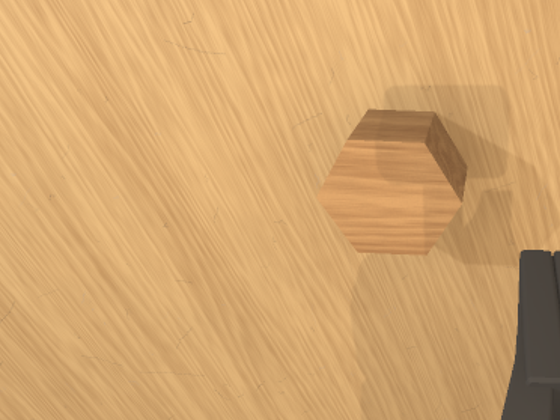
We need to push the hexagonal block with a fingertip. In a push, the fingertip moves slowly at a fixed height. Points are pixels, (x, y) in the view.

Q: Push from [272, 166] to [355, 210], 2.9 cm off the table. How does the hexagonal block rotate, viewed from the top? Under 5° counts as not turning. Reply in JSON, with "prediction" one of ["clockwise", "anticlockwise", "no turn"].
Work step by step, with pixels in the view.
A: In the view, it goes mostly right.
The center of mass is at [396, 180]. Projected to the push's height, it's at [391, 193].
The push's line passes below the center of mass.
Pushing right, below the center of mass, turns it counterclockwise.
Answer: {"prediction": "anticlockwise"}
